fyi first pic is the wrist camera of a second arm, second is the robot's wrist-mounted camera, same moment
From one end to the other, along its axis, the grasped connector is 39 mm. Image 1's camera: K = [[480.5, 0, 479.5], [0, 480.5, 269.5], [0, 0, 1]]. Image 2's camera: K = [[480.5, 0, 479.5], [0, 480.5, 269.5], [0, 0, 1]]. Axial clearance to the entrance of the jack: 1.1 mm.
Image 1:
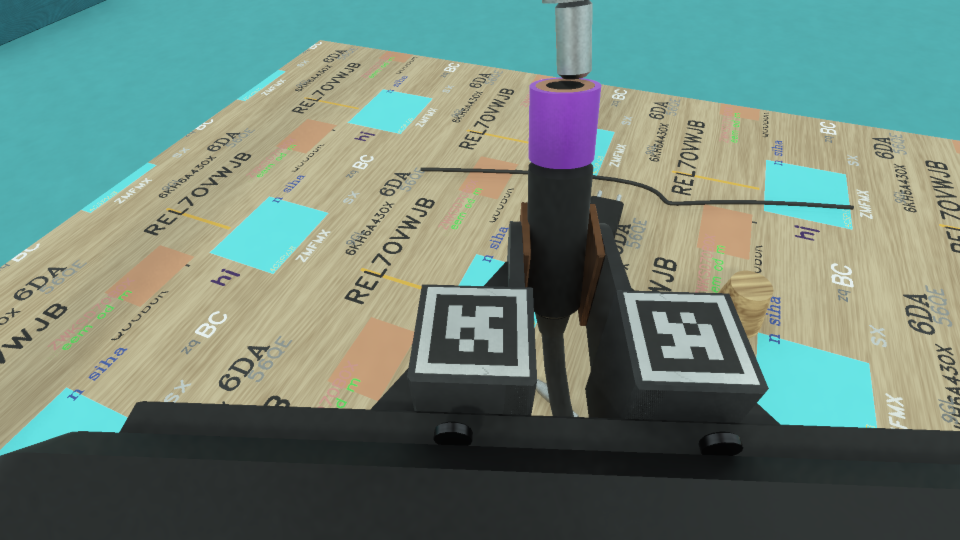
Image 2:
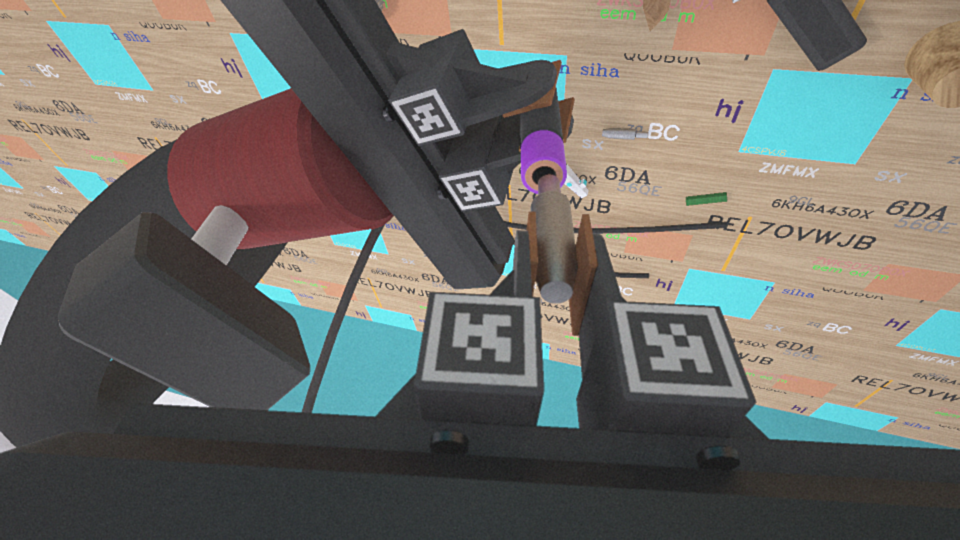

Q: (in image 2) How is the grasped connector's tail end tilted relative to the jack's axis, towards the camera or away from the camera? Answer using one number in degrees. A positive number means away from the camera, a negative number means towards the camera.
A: -5
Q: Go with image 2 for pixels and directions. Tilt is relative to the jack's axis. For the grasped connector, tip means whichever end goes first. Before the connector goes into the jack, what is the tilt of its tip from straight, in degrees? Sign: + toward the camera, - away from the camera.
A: -5°
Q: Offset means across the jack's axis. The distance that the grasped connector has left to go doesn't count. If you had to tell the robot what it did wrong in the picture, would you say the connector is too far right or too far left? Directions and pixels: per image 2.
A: I'd say it's too far right.
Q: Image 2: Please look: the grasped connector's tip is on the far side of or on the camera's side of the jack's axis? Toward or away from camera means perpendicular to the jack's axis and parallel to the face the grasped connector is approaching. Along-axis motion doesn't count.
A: far side
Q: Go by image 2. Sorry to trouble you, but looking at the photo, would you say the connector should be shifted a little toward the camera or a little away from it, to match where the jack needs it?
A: toward
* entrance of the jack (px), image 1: [565, 85]
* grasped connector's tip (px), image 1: [574, 76]
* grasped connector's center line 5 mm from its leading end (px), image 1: [573, 42]
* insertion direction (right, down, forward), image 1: [0.04, 0.83, 0.55]
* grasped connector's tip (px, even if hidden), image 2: [548, 182]
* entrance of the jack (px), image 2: [544, 176]
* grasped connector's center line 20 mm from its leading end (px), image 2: [552, 231]
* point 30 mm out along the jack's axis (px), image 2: [549, 261]
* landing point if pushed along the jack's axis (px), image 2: [548, 179]
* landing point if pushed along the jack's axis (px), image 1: [573, 84]
